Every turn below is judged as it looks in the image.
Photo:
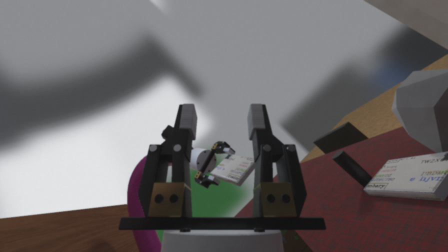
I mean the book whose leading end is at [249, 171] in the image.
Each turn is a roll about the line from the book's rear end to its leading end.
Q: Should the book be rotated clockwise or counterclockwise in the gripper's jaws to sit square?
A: Counterclockwise
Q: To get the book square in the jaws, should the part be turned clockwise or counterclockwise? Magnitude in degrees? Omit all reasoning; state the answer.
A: Counterclockwise, 19 deg
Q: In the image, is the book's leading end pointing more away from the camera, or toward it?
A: Toward
